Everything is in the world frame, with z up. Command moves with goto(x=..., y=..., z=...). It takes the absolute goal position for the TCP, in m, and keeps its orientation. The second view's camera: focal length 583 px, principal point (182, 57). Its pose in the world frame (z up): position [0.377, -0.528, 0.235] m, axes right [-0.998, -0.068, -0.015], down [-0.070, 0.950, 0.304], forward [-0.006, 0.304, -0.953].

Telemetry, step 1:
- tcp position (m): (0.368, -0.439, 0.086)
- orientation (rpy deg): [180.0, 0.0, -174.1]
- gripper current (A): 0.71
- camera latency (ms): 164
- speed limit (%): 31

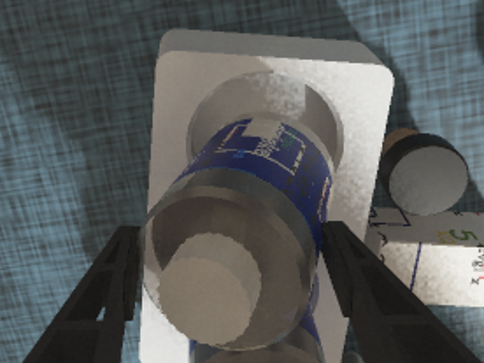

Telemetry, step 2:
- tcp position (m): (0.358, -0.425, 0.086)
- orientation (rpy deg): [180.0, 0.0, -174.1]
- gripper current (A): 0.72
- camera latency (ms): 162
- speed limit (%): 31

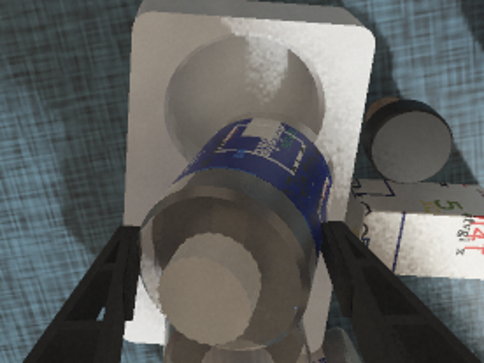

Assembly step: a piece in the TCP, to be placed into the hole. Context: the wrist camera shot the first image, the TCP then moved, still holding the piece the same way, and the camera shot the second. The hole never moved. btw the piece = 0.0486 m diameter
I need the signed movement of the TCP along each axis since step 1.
(-0.010, 0.014, 0.000)
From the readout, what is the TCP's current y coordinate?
-0.425
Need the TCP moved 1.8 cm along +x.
goto(x=0.376, y=-0.425, z=0.086)
